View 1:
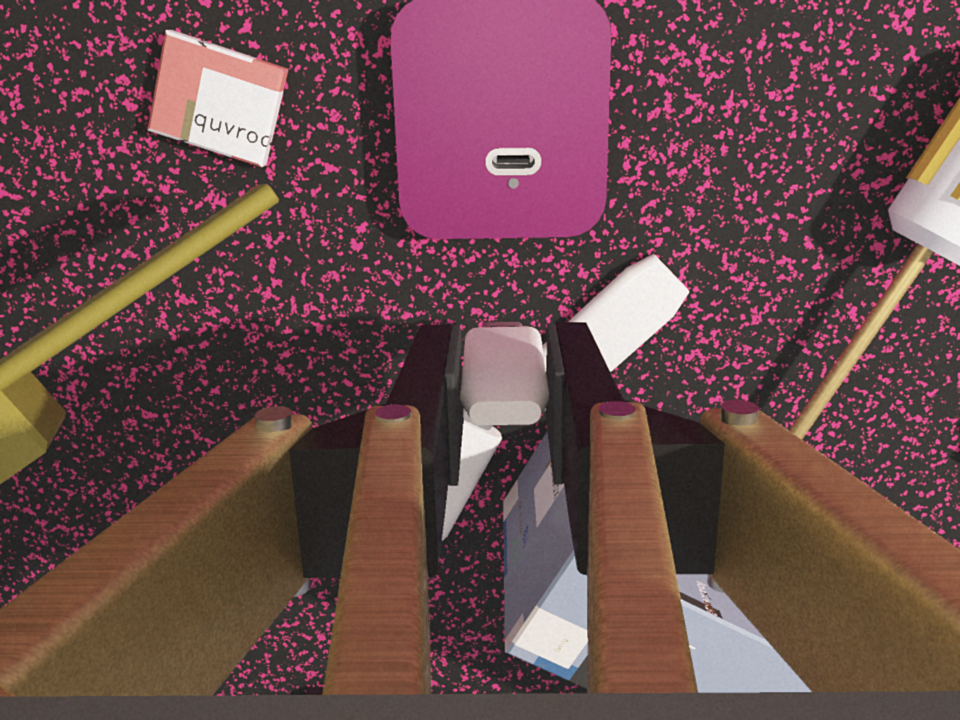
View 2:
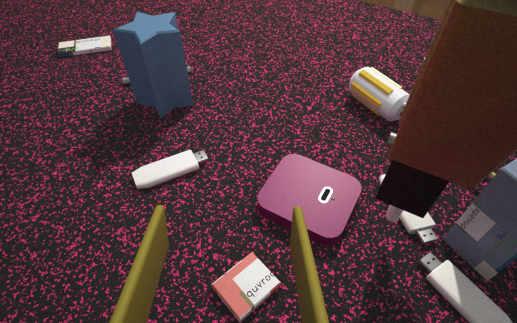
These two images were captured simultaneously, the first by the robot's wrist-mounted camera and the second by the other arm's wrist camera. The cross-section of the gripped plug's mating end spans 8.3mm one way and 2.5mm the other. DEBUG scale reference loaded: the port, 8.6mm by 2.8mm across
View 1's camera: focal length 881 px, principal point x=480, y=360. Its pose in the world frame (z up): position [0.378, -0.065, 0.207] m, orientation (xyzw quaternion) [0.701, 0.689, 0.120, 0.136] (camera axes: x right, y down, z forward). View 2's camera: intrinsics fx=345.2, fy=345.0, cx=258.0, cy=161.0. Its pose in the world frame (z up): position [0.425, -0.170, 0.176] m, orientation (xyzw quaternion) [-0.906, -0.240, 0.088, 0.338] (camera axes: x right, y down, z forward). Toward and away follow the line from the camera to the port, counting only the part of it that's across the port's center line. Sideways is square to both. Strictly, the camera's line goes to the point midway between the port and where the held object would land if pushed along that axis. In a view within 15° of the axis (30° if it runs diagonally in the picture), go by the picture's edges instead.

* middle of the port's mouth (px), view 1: x=513, y=161
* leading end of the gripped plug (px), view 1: x=502, y=327
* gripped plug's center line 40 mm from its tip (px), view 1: x=505, y=407
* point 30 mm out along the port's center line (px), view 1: x=516, y=188
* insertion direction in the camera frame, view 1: [0.02, -0.36, 0.93]
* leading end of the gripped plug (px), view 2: x=390, y=218
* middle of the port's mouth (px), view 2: x=325, y=194
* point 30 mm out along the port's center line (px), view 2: x=335, y=156
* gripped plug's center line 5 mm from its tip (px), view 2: x=393, y=212
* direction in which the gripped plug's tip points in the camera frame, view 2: [-0.01, 0.66, 0.75]
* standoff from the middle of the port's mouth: 7 mm
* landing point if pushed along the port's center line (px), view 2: x=385, y=225
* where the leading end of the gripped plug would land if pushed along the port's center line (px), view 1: x=502, y=317
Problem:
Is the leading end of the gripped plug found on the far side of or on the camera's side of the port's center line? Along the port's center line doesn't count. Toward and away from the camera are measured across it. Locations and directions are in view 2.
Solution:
camera's side
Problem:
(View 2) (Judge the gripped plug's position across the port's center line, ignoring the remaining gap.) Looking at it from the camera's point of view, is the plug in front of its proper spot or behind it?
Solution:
front
